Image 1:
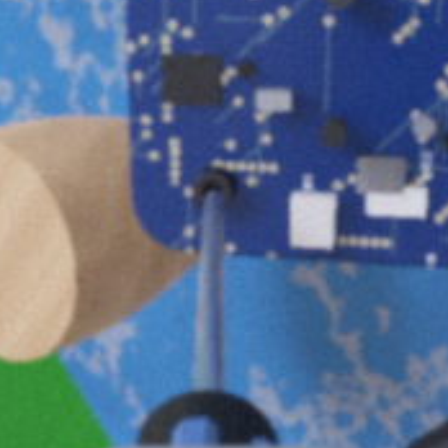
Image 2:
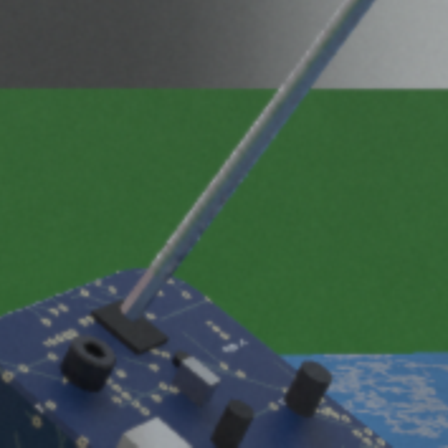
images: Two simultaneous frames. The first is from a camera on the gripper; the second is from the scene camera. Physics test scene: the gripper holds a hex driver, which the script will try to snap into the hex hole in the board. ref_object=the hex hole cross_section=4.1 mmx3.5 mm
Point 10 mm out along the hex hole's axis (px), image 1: [201, 207]
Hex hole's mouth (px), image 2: [95, 349]
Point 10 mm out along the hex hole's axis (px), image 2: [119, 300]
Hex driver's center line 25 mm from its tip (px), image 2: [207, 207]
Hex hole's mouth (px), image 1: [211, 192]
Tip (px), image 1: [214, 199]
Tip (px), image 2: [129, 313]
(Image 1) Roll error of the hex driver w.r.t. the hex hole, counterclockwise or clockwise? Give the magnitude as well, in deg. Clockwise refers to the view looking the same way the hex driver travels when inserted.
Can't tell exactly from this view: probably between 11° clockwise and 21° counterclockwise. I'd look again from closer, or from another side.
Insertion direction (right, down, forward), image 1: [0.18, -0.33, 0.93]
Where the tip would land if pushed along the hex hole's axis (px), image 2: [108, 356]
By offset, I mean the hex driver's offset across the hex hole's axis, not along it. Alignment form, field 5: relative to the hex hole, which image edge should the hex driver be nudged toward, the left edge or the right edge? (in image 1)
Left edge
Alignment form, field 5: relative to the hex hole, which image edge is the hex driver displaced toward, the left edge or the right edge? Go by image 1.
Right edge
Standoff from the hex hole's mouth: 9 mm
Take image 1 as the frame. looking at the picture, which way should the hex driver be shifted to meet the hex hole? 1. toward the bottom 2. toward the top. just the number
1
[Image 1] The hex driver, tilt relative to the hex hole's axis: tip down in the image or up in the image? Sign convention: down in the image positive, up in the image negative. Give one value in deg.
-3
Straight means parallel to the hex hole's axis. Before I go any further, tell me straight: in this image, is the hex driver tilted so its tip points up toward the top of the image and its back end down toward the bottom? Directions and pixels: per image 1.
Yes
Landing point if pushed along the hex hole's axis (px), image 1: [223, 187]
